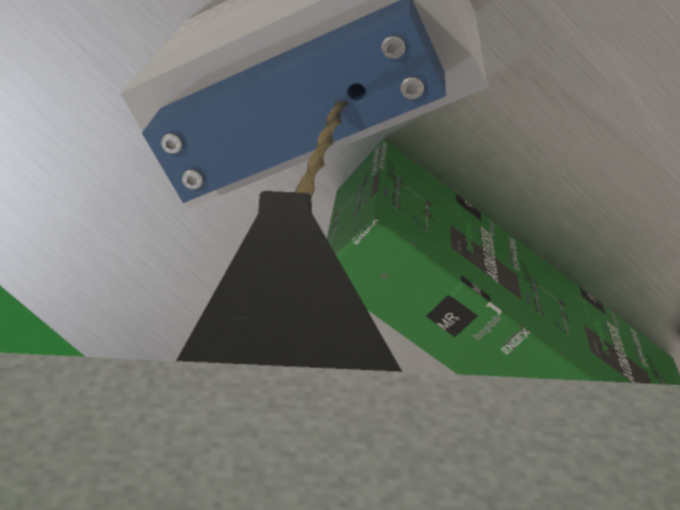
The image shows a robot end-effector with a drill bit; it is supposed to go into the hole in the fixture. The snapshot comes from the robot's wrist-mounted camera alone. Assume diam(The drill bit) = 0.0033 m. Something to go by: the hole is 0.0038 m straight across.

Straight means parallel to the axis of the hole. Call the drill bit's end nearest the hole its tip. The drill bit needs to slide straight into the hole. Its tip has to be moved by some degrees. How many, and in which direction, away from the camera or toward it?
10 degrees, away from the camera.
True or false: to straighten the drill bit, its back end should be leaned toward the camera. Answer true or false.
true
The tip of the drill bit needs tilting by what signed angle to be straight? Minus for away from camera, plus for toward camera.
-10°
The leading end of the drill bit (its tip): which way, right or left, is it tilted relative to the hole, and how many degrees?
Right, 5°
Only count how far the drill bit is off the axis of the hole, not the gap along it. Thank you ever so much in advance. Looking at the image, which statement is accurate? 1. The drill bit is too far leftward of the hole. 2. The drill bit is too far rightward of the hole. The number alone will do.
1
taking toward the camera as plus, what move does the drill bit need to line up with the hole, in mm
+3.0 mm
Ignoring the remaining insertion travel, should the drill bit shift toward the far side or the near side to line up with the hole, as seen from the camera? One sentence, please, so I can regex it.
It should shift toward the near side.
